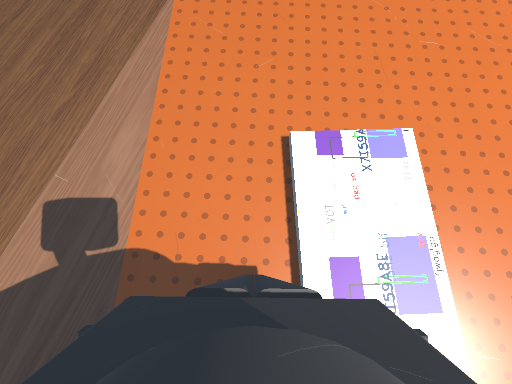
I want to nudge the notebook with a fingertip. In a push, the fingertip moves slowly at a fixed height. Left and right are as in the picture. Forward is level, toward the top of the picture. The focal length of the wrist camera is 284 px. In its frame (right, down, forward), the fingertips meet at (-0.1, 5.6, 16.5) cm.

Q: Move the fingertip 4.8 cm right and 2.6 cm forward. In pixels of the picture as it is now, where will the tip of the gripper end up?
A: (331, 243)

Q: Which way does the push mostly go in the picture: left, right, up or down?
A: right

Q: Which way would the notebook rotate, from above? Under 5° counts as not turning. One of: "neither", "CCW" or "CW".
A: neither

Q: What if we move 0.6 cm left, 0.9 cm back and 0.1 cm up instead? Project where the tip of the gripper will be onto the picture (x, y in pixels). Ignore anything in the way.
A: (242, 305)
